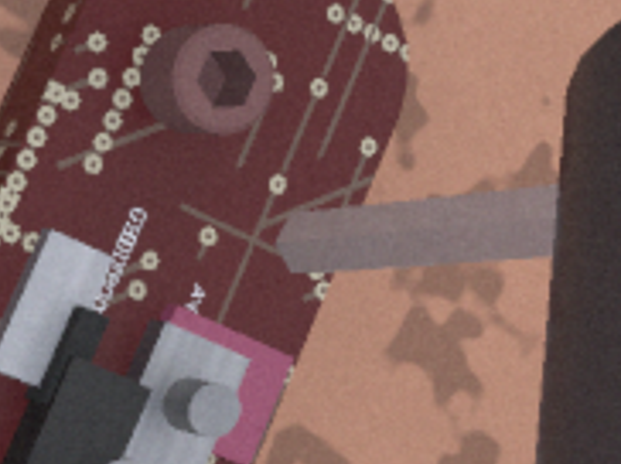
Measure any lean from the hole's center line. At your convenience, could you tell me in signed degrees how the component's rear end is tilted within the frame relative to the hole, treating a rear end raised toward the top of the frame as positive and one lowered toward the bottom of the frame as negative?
+5°
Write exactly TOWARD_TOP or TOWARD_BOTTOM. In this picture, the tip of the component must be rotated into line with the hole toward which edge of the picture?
TOWARD_TOP
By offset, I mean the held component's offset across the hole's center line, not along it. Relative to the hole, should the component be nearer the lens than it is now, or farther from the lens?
Farther
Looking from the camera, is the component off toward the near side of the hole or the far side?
Near side
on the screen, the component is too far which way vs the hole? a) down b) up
a
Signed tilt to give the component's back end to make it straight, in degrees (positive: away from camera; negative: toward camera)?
-2°
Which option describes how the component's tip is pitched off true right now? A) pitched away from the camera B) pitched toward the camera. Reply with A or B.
B
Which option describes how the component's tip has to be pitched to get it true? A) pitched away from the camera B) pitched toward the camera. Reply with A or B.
A
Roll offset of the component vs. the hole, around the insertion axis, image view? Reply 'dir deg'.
cw 7
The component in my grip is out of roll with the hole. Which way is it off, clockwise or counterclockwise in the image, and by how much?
Clockwise, by 7°.
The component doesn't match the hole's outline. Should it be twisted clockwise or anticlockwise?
anticlockwise
